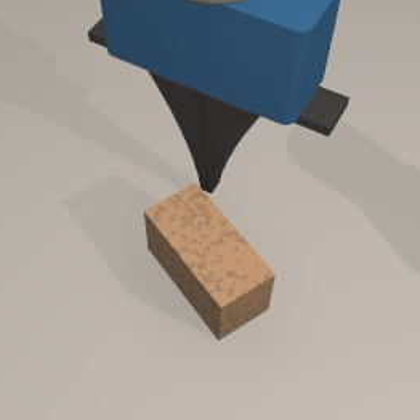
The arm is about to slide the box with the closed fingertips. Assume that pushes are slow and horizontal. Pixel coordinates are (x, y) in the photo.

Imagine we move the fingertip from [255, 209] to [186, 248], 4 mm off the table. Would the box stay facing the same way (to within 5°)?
No
